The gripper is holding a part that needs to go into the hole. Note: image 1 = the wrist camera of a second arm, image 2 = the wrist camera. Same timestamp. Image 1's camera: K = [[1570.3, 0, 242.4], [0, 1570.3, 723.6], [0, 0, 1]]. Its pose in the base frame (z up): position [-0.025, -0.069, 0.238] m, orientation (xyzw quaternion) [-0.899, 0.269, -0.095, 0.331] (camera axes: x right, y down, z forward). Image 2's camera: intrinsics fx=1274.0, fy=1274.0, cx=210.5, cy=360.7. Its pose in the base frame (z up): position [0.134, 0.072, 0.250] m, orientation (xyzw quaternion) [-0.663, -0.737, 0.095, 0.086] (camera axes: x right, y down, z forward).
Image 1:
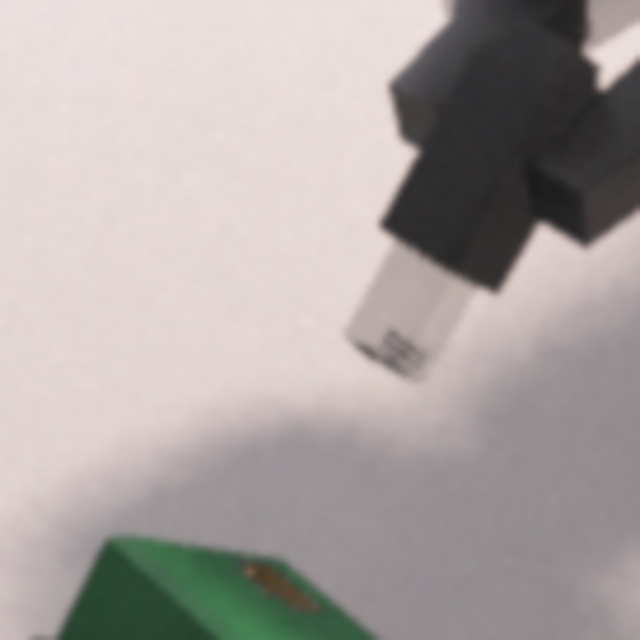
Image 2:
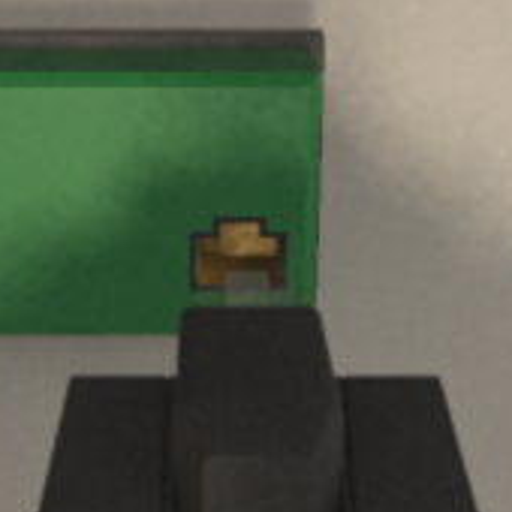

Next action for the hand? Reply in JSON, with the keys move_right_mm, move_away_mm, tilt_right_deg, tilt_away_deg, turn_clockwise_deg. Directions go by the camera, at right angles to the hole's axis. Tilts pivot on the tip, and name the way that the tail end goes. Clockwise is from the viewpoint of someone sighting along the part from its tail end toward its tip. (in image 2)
{"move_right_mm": -0.5, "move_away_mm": 5.8, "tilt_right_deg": 0, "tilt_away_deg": 0, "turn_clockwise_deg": 0}
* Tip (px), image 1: (382, 360)
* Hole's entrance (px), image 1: (281, 586)
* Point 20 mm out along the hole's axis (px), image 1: (346, 471)
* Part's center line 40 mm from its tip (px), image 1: (535, 87)
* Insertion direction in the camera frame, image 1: [-0.47, 0.81, 0.36]
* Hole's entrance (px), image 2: (238, 261)
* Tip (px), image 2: (246, 313)
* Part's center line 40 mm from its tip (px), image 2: (257, 468)
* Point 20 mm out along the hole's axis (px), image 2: (241, 309)
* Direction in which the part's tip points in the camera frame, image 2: [0.00, -0.39, 0.92]
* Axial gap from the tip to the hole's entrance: 37 mm
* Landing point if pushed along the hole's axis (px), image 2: (239, 223)
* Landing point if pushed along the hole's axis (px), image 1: (257, 583)
